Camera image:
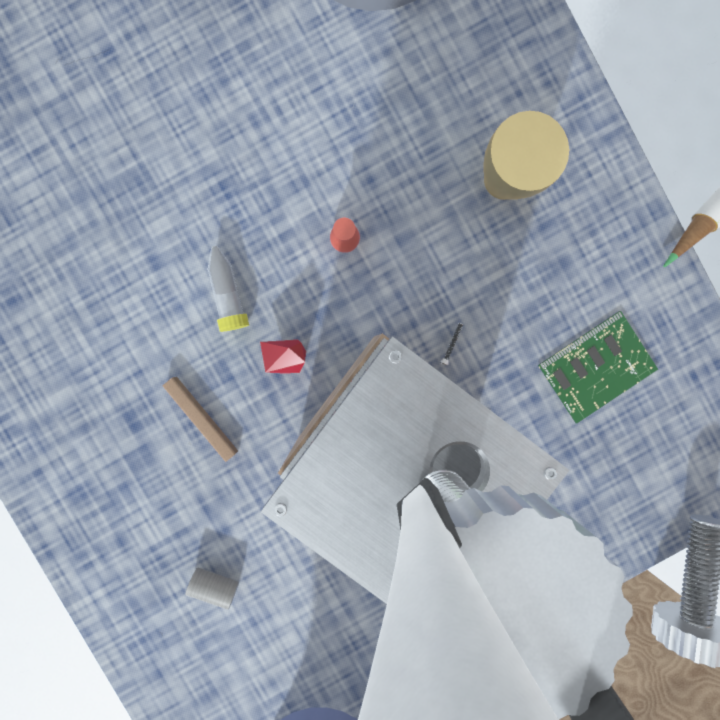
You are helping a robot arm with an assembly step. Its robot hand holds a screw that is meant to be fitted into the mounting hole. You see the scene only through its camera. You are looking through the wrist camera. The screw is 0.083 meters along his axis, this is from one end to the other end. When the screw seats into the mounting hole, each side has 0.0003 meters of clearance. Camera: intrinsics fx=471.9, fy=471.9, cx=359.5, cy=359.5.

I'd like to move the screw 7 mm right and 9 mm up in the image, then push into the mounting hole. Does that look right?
Yes. It's already straight, so go ahead.
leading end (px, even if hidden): x=442, y=494
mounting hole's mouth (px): x=459, y=471
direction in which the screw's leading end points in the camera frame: [-0.02, -0.03, 1.00]
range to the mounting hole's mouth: 19.0 cm
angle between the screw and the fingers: 2.7°
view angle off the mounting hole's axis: 19.7°
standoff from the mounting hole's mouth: 0 mm
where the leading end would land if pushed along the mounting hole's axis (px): x=442, y=494
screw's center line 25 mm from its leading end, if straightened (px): x=456, y=518
